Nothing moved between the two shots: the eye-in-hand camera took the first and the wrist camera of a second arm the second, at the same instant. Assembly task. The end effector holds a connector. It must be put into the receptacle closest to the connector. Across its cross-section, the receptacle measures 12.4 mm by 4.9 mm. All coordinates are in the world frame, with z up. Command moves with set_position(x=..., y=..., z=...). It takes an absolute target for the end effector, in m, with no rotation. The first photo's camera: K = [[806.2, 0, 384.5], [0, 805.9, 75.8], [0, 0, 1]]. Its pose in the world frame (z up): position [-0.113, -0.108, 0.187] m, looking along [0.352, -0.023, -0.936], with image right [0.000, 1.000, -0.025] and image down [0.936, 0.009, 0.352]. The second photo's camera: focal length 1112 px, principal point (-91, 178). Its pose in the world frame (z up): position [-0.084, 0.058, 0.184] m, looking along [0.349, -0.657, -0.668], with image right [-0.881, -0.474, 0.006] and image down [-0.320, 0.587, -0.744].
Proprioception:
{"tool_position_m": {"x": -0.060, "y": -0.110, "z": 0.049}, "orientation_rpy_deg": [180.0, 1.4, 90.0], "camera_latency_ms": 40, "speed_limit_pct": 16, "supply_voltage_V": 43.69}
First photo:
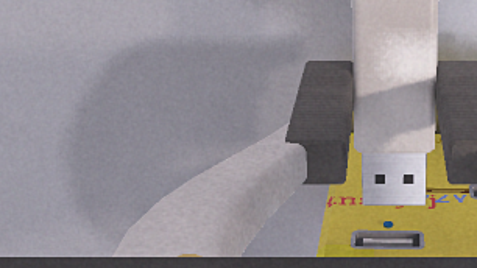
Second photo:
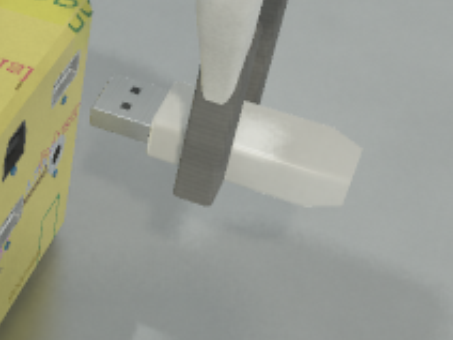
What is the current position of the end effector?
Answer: {"x": -0.060, "y": -0.110, "z": 0.049}
